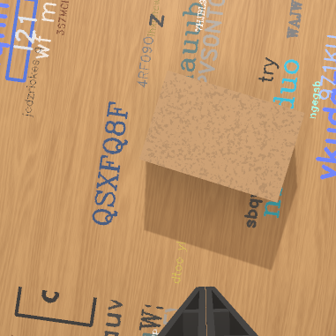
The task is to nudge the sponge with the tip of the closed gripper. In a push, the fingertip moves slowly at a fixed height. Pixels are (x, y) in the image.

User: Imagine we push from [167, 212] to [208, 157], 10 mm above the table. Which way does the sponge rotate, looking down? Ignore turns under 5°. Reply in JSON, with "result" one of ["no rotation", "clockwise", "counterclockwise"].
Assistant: {"result": "no rotation"}
